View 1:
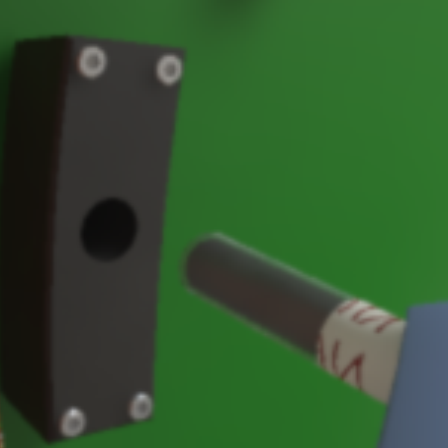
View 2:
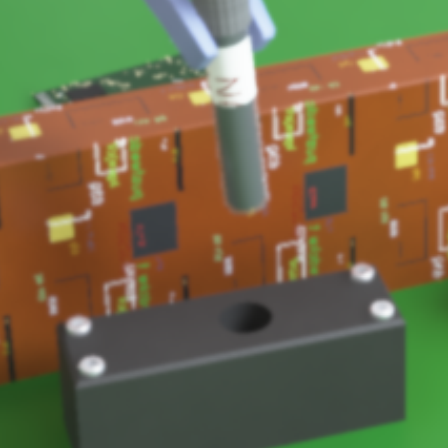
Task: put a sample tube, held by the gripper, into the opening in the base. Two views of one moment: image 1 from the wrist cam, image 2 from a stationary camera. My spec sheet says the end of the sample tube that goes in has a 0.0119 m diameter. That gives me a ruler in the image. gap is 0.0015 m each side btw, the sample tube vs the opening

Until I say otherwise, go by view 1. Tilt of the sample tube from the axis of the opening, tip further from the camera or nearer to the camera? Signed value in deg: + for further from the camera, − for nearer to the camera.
-5
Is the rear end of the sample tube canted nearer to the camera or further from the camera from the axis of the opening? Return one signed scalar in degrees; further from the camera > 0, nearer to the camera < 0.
5
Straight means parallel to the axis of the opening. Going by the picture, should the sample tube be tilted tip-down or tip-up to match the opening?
tip-down
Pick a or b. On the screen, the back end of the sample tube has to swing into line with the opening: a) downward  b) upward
b
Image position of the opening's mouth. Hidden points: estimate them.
(109, 230)
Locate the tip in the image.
(202, 261)
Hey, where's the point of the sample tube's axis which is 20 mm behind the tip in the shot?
(273, 299)
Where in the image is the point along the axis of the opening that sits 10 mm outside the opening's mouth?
(130, 238)
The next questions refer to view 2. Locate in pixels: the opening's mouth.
(245, 317)
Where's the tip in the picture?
(246, 202)
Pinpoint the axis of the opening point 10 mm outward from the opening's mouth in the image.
(244, 288)
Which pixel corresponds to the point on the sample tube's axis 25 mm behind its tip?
(237, 128)
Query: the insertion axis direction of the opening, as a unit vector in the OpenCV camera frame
[-0.03, 0.89, 0.46]
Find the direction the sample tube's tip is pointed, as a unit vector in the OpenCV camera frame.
[0.03, 0.85, 0.53]
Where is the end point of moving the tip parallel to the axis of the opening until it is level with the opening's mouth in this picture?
(250, 316)
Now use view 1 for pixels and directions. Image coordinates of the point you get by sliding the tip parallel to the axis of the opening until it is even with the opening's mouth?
(110, 224)
